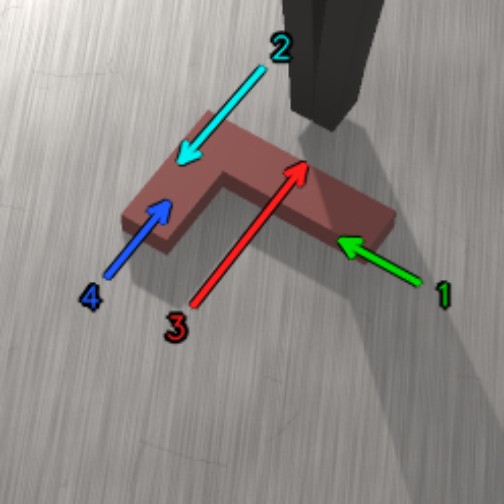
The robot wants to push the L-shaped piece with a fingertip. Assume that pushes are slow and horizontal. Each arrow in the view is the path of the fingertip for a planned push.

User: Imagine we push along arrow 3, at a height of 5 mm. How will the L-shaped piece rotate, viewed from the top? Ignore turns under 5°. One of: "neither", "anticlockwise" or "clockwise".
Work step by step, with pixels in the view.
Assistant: The push goes from (193, 305) to (303, 165).
In the view, it goes mostly up.
The center of mass is at (250, 190).
The push's line passes right of the center of mass.
Pushing up, right of the center of mass, turns it counterclockwise.
Answer: anticlockwise
